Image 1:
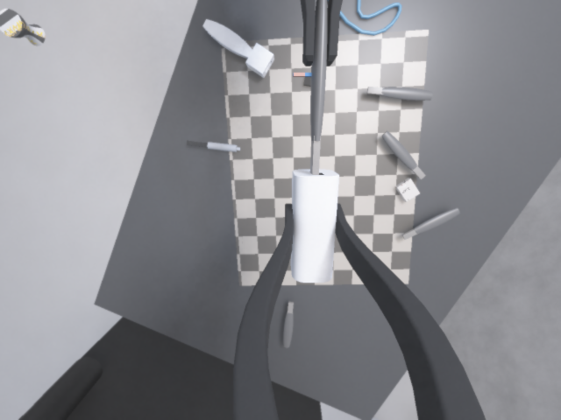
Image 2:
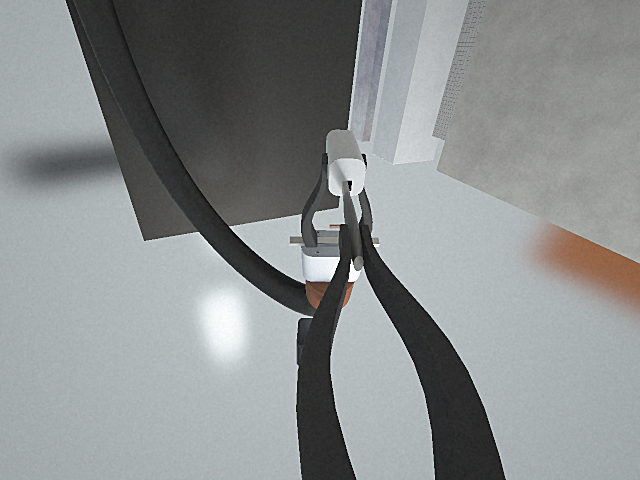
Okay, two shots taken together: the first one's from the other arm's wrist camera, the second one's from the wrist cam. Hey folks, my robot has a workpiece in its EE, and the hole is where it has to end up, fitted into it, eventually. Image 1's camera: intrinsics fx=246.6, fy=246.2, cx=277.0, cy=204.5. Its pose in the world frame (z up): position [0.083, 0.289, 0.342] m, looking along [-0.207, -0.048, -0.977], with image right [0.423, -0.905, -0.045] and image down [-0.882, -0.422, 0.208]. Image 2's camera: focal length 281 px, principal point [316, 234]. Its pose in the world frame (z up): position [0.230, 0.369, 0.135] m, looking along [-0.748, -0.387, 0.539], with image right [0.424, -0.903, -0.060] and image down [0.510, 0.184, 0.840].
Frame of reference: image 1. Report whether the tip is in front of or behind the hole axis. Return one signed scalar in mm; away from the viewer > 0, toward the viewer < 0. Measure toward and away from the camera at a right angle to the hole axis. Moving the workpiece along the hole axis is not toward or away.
-0.7
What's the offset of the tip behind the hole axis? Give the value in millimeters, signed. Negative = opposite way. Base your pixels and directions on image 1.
-0.7
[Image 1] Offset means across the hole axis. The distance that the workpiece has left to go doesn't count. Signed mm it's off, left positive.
2.8 mm
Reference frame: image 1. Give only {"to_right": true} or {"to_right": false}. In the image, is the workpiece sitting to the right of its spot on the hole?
{"to_right": false}
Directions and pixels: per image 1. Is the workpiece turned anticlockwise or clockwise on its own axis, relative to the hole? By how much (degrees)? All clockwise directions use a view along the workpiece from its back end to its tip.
2° anticlockwise
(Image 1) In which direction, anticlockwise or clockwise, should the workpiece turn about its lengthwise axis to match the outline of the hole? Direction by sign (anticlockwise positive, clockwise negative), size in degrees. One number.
-2
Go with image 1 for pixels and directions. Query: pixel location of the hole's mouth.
[319, 174]
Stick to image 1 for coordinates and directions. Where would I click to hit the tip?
[314, 173]
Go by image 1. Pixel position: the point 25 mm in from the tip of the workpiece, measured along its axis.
[316, 124]
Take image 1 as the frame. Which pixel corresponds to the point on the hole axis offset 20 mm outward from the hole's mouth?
[321, 135]
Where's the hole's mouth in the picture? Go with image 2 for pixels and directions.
[348, 185]
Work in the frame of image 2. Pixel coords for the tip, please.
[344, 186]
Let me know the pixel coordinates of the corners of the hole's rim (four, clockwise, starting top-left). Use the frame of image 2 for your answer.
[346, 180], [352, 180], [351, 190], [345, 190]
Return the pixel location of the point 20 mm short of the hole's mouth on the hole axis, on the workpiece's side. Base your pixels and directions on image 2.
[351, 200]
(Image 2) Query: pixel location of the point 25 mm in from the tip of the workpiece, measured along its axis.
[348, 204]
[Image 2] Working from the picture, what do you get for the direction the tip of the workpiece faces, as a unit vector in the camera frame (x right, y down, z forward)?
[0.00, -0.59, 0.80]
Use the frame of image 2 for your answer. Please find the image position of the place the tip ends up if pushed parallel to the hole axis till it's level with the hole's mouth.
[344, 186]
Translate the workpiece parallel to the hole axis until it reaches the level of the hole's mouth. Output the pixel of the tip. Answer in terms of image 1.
[314, 174]
